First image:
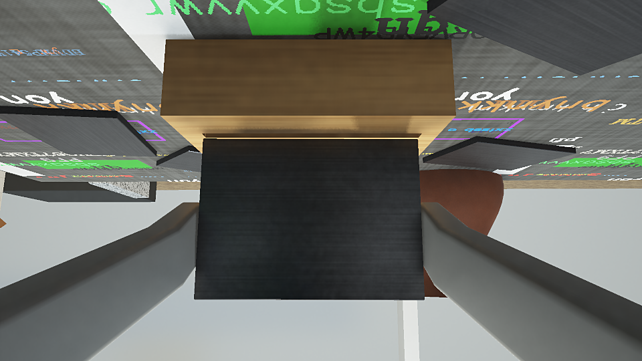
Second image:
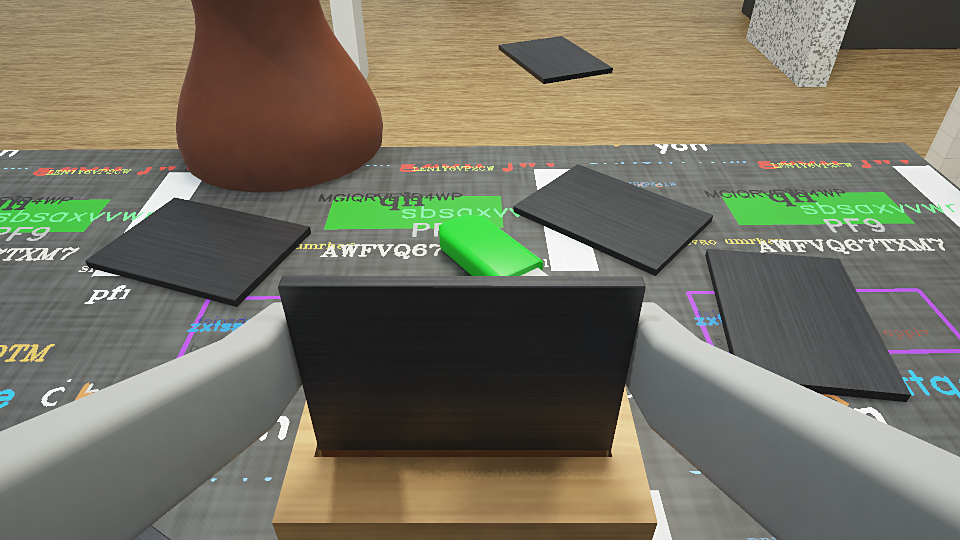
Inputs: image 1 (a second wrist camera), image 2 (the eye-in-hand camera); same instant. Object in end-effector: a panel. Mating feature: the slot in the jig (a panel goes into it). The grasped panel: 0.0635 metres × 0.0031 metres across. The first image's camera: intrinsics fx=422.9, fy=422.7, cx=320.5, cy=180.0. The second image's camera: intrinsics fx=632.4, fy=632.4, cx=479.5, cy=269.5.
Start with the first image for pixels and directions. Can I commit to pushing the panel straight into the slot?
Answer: Yes. It's lined up and straight, so push it straight in.
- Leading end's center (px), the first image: (310, 140)
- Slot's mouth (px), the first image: (312, 135)
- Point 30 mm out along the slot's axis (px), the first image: (311, 236)
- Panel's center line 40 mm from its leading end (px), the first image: (309, 277)
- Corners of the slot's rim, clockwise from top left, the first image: (201, 133), (422, 133), (418, 137), (205, 137)
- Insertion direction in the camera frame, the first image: [0.00, -0.98, 0.19]
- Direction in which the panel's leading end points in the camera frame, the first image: [0.00, -0.98, 0.19]
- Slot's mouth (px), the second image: (463, 448)
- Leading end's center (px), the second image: (465, 444)
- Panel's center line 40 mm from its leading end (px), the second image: (462, 307)
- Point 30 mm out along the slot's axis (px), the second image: (460, 351)
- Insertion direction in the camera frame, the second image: [0.00, 0.79, 0.61]
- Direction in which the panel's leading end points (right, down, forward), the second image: [0.00, 0.79, 0.61]
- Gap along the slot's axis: 1.5 mm
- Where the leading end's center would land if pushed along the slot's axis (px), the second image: (465, 448)
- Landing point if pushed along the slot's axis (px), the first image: (310, 135)
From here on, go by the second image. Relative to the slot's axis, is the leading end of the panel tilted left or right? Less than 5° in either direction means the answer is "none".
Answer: none
